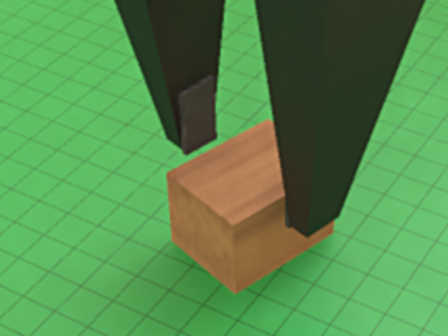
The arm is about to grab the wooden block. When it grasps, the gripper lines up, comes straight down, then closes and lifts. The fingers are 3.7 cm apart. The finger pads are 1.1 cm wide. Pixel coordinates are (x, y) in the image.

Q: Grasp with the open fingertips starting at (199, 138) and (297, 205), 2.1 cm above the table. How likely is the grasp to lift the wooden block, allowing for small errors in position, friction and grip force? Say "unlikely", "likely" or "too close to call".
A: too close to call
